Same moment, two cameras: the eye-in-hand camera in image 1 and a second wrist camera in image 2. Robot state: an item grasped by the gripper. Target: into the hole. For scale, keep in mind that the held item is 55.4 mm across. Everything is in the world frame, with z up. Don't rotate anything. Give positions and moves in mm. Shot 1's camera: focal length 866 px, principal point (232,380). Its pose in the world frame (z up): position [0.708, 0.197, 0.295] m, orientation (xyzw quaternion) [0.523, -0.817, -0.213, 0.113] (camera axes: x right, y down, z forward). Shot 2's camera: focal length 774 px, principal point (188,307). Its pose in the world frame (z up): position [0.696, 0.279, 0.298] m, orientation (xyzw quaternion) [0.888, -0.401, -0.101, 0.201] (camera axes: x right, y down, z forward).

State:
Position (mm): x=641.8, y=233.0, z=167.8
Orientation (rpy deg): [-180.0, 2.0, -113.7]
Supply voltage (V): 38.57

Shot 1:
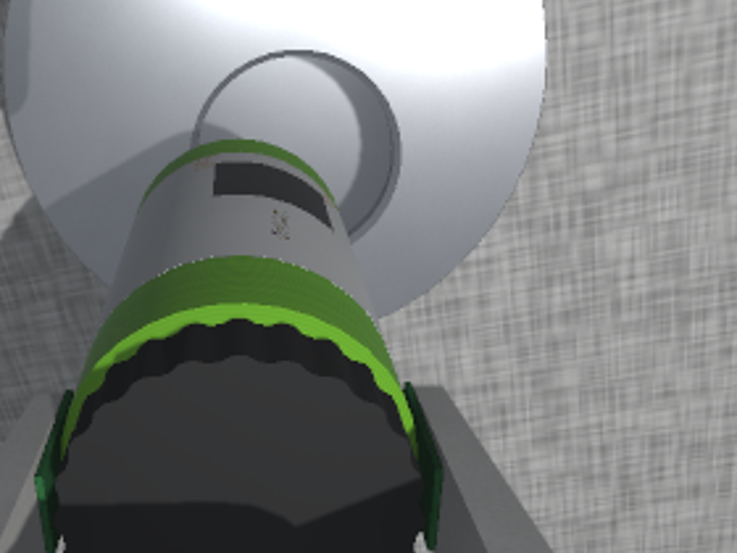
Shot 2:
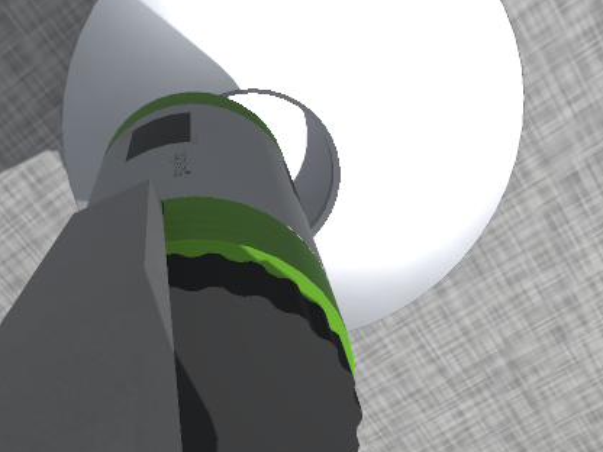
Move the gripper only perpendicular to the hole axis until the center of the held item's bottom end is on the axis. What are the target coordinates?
x=647.5, y=213.2, z=167.8
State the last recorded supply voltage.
38.57 V
